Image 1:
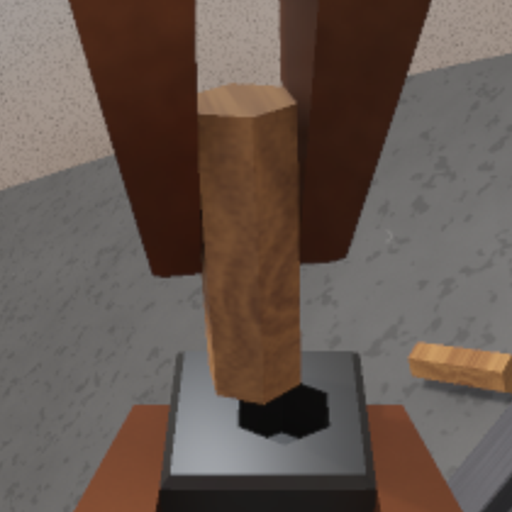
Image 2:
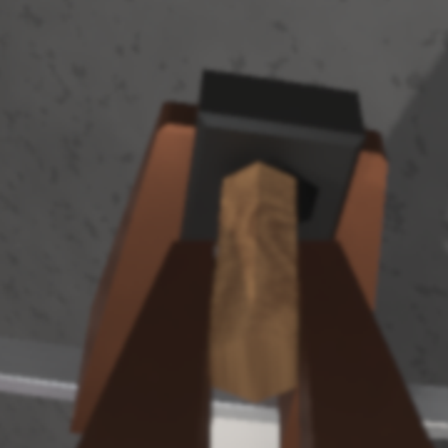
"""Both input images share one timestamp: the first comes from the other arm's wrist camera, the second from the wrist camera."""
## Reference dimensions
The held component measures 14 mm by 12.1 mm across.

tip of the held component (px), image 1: (254, 374)
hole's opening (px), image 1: (283, 409)
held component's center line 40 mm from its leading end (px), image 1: (241, 107)
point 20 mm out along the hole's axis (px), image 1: (285, 293)
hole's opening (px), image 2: (279, 199)
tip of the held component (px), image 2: (259, 196)
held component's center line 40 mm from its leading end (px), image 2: (254, 364)
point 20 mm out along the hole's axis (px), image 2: (282, 277)
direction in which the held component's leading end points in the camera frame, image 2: [0.03, -0.61, 0.79]
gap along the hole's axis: 3.8 mm
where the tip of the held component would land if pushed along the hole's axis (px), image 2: (259, 182)
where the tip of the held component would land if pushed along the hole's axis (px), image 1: (254, 395)

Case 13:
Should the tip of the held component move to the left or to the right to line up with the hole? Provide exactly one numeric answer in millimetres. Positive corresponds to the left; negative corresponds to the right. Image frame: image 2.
-3.5

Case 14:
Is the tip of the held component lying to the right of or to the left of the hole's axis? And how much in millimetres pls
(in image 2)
left, 3.5 mm

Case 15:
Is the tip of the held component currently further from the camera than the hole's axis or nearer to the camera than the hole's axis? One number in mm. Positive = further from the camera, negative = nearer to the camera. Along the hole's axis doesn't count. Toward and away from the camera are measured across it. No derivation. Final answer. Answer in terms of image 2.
-3.9

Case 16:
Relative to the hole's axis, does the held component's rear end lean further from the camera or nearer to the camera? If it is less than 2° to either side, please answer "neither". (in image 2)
nearer

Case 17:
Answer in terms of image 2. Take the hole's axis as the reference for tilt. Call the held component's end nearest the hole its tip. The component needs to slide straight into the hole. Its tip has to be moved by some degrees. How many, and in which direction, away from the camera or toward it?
3 degrees, toward the camera.

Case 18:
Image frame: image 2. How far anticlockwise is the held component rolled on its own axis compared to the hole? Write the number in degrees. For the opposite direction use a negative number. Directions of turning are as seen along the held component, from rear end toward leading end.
12

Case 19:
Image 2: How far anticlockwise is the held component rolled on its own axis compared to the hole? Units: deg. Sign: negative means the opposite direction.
12
